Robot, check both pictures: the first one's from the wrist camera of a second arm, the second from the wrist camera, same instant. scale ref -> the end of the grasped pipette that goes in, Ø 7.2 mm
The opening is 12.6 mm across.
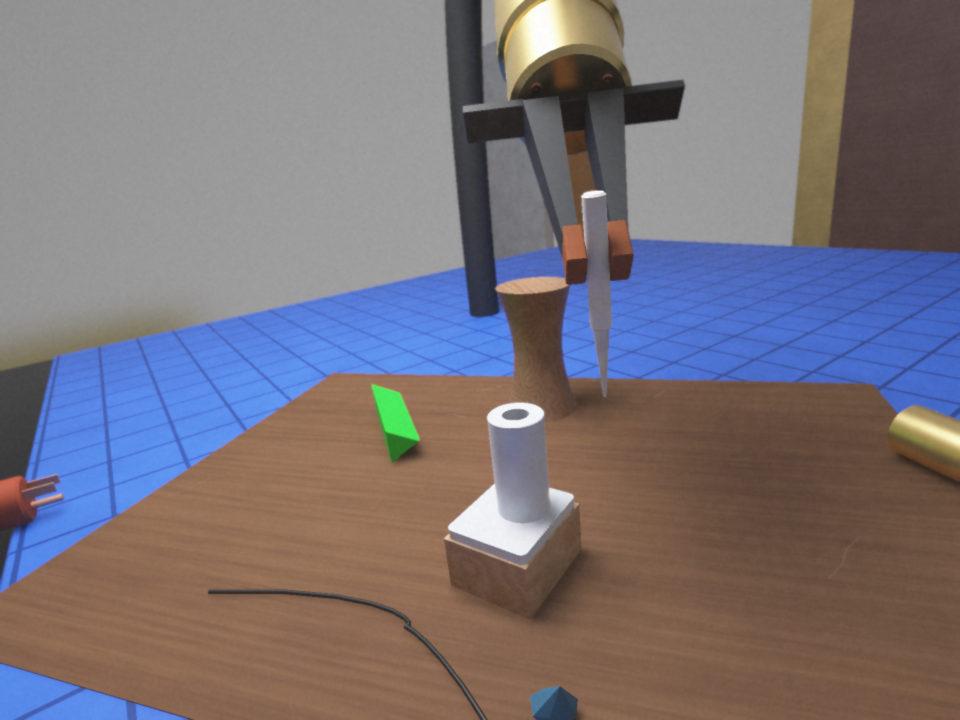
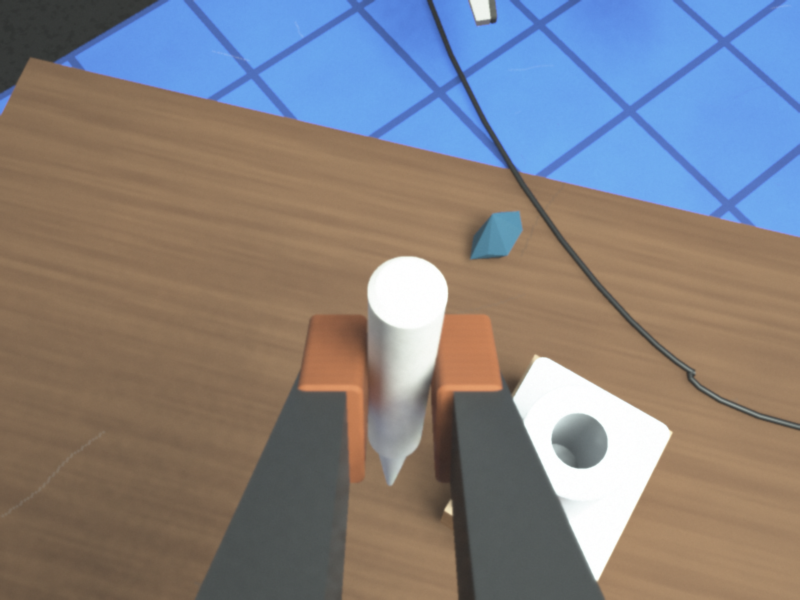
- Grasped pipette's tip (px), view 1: (604, 396)

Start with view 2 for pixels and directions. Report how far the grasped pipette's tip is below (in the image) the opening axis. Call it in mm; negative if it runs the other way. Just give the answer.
+9

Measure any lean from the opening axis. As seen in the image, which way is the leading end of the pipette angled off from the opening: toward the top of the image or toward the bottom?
bottom

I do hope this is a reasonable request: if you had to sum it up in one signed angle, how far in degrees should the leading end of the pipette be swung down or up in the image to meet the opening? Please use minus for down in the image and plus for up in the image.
+5°
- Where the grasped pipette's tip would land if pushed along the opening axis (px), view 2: (390, 483)
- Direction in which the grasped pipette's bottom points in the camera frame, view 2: [-0.03, 0.44, 0.90]
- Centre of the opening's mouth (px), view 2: (579, 440)
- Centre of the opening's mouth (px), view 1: (515, 414)
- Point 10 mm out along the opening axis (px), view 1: (513, 393)
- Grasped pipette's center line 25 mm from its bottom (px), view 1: (602, 346)
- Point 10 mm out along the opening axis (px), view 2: (589, 430)
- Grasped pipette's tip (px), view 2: (389, 482)

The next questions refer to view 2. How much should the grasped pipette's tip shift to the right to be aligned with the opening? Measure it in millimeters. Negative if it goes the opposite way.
+41

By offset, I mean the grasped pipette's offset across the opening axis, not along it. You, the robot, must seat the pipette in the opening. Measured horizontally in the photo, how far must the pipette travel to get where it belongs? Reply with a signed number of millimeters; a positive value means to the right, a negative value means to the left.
+41 mm
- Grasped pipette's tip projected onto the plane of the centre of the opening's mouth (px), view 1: (605, 399)
